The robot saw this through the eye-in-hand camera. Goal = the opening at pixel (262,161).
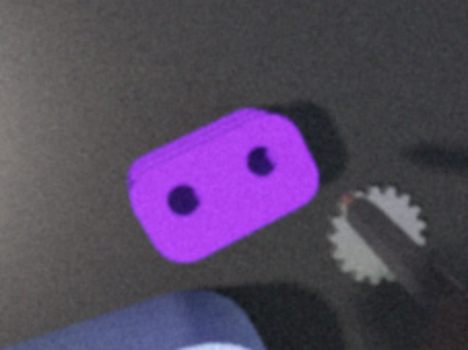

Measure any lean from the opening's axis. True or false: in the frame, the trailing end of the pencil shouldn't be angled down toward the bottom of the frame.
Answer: True
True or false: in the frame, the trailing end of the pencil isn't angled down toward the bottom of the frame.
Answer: False
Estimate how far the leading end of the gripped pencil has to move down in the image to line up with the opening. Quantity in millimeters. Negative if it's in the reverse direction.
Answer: -6.8
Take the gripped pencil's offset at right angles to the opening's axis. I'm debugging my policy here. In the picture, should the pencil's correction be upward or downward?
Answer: Upward
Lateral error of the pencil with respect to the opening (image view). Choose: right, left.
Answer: Right
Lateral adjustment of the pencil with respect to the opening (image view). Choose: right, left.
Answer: Left
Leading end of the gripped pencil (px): (344, 195)
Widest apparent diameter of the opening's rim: 32 px
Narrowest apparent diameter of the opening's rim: 31 px
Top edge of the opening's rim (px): (261, 145)
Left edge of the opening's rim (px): (245, 162)
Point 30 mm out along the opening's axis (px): (279, 171)
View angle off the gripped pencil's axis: 21.0°
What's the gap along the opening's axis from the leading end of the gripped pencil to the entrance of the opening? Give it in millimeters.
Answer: Can't tell exactly when looking along the axis: roughly 23 to 52 mm. A side view would help.
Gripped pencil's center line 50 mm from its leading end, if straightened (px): (398, 224)
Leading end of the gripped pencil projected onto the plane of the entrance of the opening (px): (313, 179)
